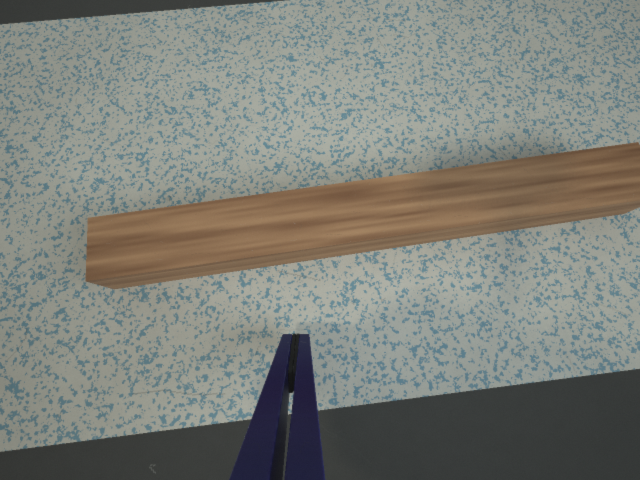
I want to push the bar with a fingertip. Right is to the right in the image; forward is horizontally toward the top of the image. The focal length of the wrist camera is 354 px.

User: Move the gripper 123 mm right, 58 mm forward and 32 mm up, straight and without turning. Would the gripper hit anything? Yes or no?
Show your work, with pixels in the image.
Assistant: Path of the gripper's tip: (296, 342) to (578, 202)
Height above the table: 10 mm to 41 mm
Nothing is in the way.
Answer: No
